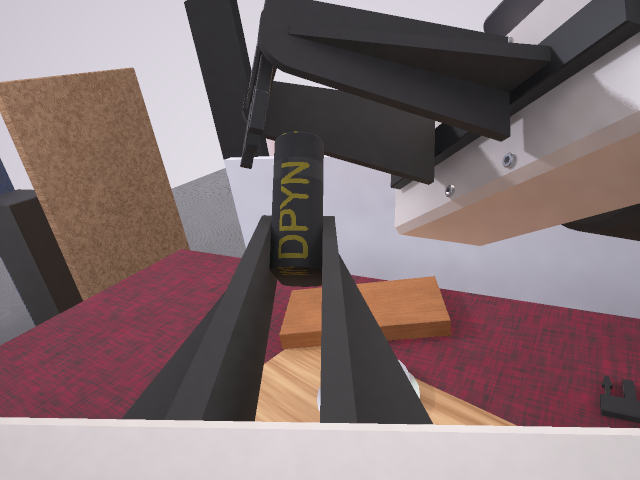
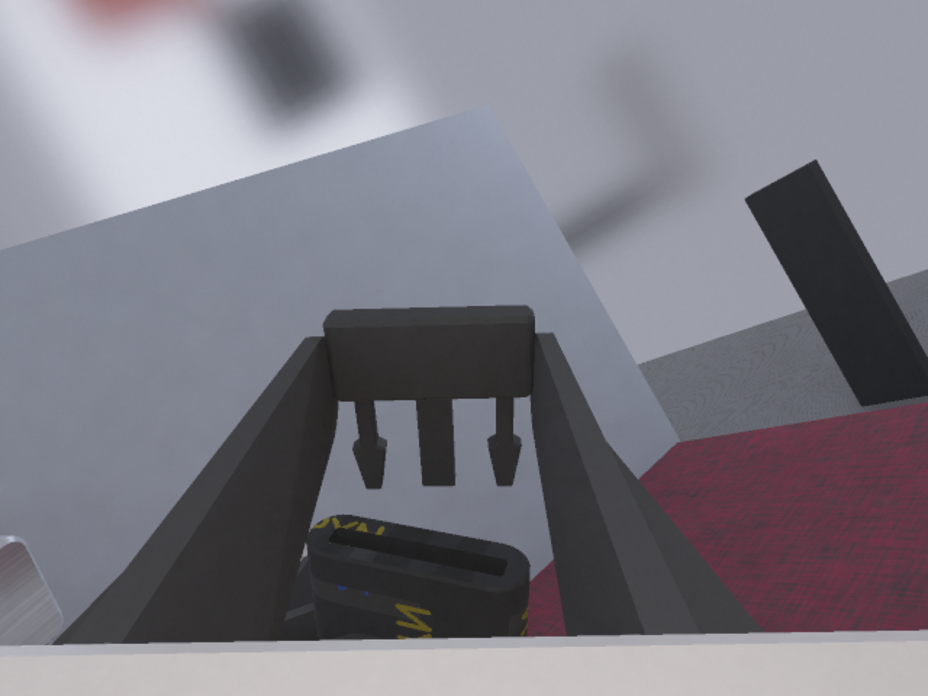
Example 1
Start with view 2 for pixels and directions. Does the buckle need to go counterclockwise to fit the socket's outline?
No
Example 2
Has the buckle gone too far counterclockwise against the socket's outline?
Yes
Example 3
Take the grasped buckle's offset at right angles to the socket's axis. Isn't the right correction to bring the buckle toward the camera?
Yes
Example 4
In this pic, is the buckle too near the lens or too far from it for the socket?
Too far
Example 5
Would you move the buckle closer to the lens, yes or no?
Yes
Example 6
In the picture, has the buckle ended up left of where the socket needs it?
No
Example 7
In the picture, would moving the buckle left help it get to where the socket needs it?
Yes
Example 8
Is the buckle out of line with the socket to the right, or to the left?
right
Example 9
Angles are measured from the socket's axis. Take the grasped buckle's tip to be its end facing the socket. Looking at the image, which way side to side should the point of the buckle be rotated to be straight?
Left
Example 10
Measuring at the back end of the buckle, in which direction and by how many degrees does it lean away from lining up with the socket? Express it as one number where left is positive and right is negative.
+2°
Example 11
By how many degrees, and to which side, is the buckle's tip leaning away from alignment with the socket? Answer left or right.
2 degrees, right
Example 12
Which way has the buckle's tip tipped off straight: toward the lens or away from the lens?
Away from the lens, by 5°.
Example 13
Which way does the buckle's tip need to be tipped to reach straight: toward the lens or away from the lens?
Toward the lens, by 5°.
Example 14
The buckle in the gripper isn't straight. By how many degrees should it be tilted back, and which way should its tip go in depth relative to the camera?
5°, tip toward the camera
